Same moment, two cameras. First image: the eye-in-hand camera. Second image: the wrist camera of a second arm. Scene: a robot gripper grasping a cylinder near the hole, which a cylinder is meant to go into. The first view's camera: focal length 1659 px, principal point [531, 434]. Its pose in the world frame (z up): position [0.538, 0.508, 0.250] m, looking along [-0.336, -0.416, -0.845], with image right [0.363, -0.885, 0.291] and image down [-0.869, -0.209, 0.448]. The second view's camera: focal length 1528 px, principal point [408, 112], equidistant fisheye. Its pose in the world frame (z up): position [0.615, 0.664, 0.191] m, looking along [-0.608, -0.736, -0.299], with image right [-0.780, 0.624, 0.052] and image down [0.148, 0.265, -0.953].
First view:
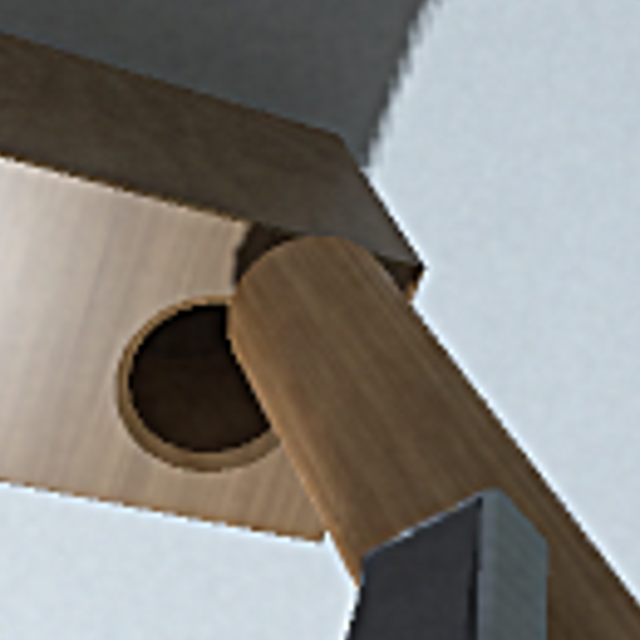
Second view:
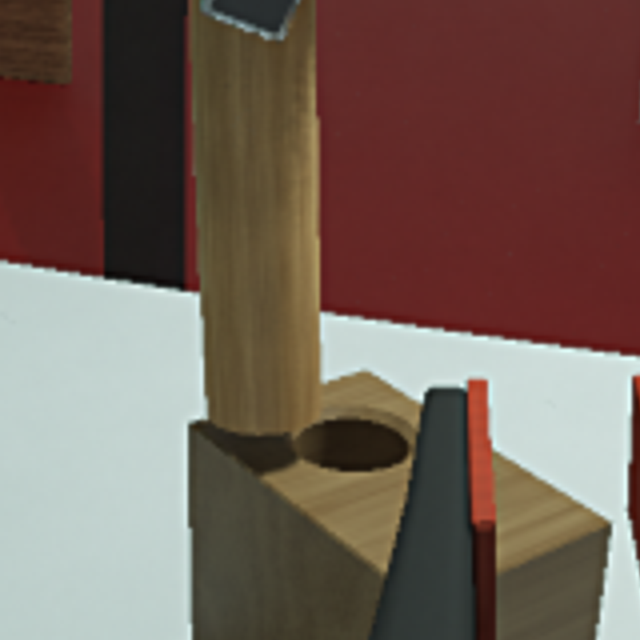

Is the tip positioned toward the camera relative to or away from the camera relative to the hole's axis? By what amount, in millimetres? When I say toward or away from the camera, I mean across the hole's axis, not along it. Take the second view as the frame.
Toward, 3.6 mm
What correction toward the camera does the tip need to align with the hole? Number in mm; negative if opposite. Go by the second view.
-3.6
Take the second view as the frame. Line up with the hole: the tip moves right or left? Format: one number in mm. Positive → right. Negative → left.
17.6
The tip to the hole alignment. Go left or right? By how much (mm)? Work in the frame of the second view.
Right, 17.6 mm
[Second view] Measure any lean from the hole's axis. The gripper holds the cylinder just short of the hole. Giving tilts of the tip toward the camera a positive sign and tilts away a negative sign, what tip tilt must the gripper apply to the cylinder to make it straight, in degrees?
-3.9°
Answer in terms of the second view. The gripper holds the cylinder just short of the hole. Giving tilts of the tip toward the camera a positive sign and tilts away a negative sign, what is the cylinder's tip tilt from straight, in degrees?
+3.9°
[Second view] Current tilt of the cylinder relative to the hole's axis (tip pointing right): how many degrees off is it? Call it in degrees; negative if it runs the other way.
2.8
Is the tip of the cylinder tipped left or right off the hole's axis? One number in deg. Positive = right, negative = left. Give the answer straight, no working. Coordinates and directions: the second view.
2.8
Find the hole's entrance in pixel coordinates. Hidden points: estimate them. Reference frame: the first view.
[214, 386]
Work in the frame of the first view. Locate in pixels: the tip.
[312, 315]
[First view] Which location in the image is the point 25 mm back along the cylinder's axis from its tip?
[365, 398]
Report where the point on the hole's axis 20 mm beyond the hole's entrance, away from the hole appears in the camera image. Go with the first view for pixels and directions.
[234, 451]
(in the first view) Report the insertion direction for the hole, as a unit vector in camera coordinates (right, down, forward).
[-0.29, -0.45, 0.85]
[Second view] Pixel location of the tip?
[264, 409]
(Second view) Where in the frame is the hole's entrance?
[352, 437]
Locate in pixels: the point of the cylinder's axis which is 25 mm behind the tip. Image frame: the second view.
[260, 290]
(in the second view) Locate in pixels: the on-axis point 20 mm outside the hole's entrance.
[356, 348]
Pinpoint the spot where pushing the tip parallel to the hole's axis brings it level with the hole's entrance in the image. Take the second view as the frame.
[263, 443]
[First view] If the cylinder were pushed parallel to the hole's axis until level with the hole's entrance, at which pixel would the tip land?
[302, 294]
